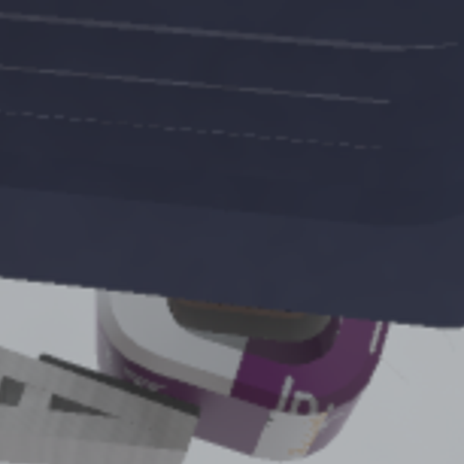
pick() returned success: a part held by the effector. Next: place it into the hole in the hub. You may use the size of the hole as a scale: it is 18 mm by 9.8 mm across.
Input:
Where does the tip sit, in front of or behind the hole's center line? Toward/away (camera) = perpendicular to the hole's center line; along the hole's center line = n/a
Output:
In front
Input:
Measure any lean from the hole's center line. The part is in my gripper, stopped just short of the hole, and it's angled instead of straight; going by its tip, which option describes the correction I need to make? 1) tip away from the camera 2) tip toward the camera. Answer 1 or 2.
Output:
2
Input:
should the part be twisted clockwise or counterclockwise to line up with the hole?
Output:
clockwise
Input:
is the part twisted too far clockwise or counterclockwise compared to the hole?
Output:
counterclockwise
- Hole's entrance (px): (252, 306)
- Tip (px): (249, 300)
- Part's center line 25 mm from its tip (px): (235, 202)
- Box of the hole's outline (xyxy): [166, 249, 340, 364]
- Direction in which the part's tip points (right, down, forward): [0.12, 0.34, 0.93]
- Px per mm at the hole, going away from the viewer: 9.3
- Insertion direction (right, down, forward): [-0.02, 0.37, 0.93]
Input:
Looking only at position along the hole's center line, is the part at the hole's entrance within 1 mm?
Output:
No
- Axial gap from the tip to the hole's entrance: 9 mm
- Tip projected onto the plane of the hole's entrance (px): (240, 331)
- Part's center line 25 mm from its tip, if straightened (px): (279, 193)
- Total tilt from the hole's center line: 8°
